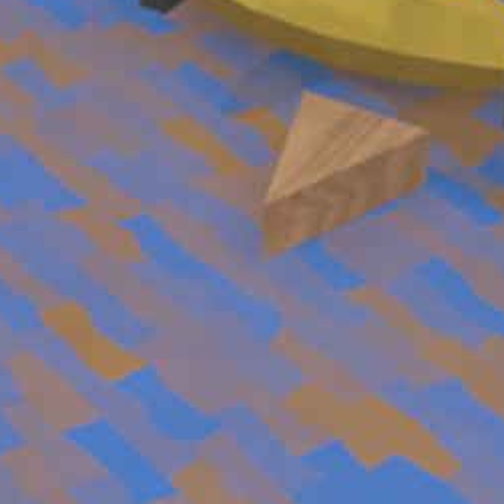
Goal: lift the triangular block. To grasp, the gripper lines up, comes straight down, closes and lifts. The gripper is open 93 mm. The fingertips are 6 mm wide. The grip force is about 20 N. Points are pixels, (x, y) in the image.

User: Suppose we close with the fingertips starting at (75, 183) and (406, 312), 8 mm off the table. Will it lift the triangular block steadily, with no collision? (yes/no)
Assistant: no
